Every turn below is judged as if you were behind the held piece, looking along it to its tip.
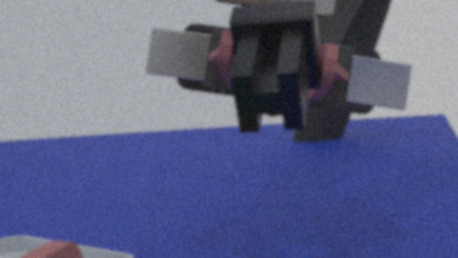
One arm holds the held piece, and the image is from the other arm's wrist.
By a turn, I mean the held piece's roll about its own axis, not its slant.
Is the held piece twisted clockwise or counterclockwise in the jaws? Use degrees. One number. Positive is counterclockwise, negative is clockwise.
-14
